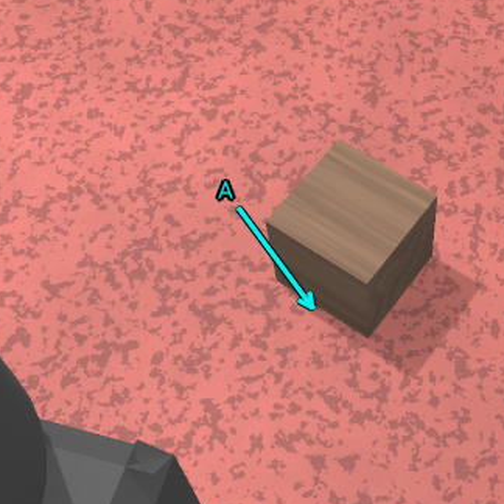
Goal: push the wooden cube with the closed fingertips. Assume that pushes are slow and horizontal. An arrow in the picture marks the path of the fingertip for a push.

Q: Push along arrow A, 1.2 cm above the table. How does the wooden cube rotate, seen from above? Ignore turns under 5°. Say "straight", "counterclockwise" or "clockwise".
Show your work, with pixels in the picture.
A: The push goes from (239, 208) to (312, 307).
In the picture, it goes mostly down.
The center of mass is at (353, 239). Projected to the push's height, it's at (354, 253).
The push's line passes left of the center of mass.
Pushing down, left of the center of mass, turns it counterclockwise.
Answer: counterclockwise
